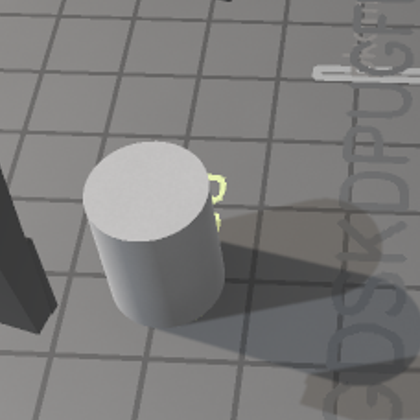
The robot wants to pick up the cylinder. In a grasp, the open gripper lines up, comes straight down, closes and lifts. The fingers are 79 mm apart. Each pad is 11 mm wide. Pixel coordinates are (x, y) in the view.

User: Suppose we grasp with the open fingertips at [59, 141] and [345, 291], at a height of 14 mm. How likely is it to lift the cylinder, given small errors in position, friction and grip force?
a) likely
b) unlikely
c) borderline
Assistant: c
